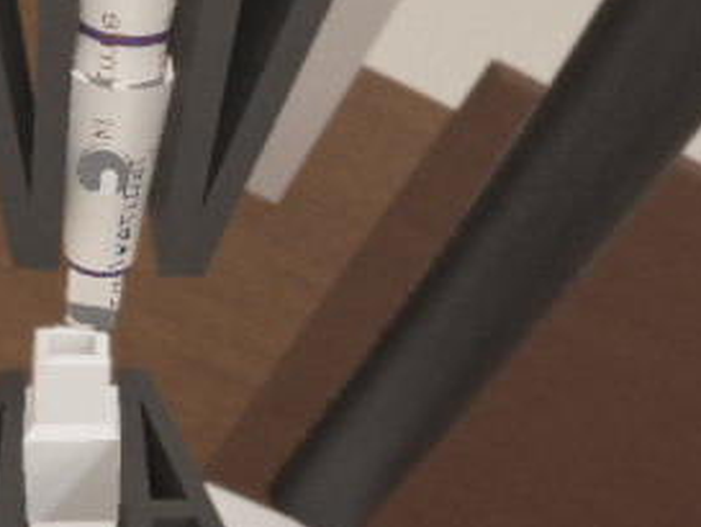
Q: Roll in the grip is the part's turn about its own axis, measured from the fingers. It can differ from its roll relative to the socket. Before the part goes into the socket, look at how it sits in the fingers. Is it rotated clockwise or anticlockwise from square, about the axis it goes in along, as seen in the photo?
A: It's rotated clockwise from square.
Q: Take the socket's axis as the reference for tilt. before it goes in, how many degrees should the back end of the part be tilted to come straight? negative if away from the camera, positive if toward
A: -8°
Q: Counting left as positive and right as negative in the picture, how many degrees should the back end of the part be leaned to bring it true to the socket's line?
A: 4°
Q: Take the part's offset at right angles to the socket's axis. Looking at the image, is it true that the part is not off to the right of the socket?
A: No
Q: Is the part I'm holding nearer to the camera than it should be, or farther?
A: It's nearer than it should be.
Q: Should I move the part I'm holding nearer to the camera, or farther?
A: I should move it farther.
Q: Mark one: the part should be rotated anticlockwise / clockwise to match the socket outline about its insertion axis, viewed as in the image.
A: anticlockwise
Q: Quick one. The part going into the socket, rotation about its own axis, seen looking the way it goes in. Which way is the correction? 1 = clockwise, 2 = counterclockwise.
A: 2
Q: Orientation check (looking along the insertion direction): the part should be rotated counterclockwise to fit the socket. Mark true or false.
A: True
